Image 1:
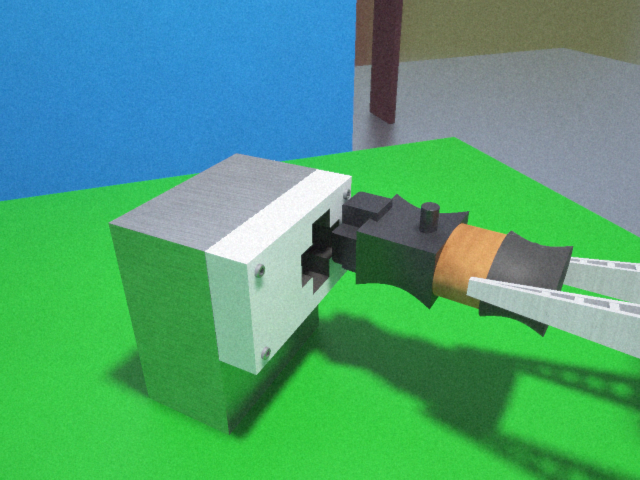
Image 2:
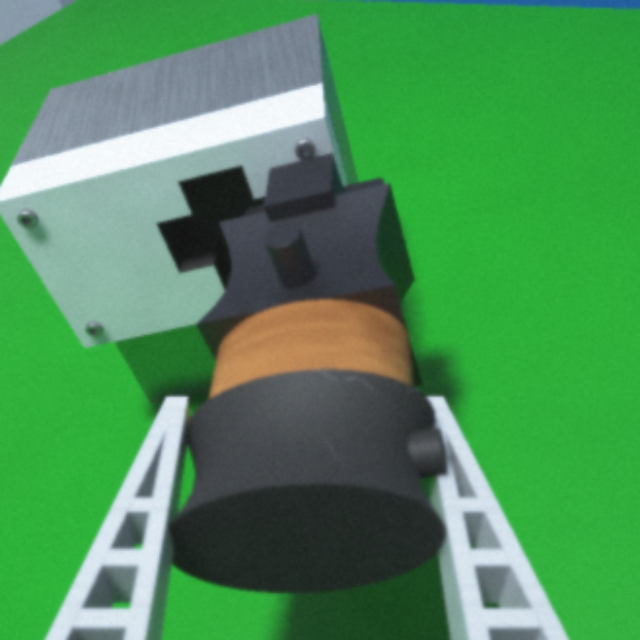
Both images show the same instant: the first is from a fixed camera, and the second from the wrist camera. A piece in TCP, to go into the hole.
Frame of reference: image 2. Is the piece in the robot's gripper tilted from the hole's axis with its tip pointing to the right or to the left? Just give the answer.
right
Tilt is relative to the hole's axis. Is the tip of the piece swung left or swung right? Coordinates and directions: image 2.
It's swung right.
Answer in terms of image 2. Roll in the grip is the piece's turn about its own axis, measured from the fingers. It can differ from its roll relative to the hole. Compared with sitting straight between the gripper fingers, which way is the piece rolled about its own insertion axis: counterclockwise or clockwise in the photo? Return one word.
counterclockwise
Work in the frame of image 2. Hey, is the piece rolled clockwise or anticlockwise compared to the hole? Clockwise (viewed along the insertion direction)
anticlockwise
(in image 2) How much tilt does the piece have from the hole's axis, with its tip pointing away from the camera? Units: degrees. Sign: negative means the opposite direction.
-1
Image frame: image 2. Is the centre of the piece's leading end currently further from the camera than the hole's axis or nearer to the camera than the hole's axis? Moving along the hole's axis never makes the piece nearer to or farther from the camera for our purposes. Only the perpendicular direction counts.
nearer
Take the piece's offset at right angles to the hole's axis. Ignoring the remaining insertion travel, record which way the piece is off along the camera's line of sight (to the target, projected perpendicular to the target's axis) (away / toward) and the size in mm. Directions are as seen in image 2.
Toward, 6 mm
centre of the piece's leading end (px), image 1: (349, 229)
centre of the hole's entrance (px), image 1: (321, 252)
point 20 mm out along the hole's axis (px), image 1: (369, 264)
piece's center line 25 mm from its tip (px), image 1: (405, 246)
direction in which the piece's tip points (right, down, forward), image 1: [-0.85, -0.26, 0.46]
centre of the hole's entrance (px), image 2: (233, 233)
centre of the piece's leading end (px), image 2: (321, 217)
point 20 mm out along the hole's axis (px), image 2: (228, 288)
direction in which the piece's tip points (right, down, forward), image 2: [0.06, -0.70, 0.71]
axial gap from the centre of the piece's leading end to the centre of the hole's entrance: 2 mm
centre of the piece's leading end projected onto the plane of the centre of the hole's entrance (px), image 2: (321, 211)
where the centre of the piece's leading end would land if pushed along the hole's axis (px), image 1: (344, 228)
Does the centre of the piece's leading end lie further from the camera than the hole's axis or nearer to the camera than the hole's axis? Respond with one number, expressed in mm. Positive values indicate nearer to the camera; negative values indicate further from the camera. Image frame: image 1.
-17
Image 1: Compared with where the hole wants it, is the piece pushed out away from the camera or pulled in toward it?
Pushed out
